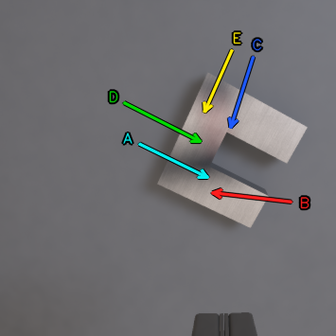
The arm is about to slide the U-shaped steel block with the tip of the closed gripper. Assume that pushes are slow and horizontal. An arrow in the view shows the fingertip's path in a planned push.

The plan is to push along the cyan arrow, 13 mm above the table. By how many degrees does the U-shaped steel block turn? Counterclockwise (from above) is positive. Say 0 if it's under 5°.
30
